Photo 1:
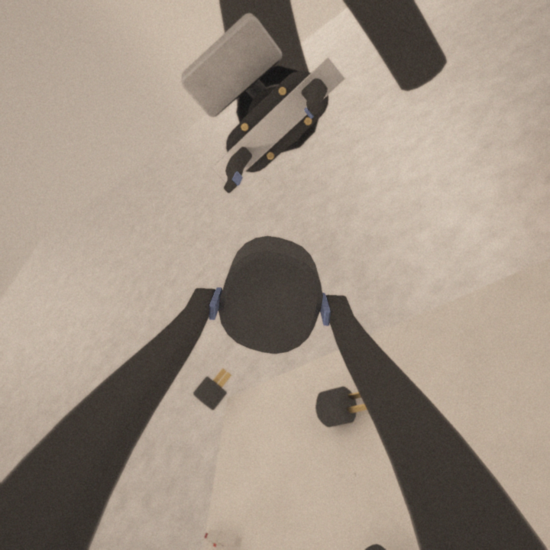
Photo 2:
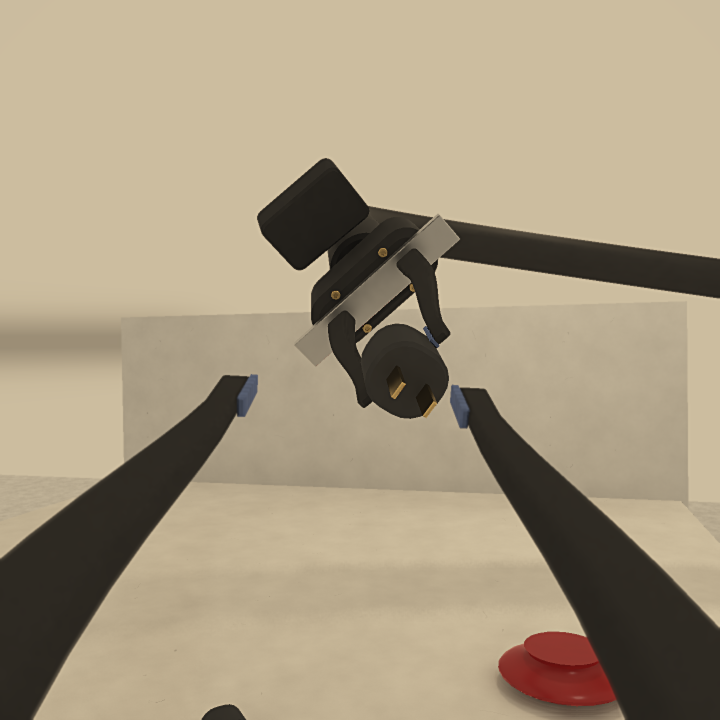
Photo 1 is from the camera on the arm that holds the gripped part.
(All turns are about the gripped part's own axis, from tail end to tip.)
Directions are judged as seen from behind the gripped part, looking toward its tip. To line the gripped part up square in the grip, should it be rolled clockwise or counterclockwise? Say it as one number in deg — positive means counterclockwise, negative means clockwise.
14.2
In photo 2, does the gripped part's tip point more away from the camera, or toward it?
toward
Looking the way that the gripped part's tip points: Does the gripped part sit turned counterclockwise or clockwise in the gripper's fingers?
clockwise
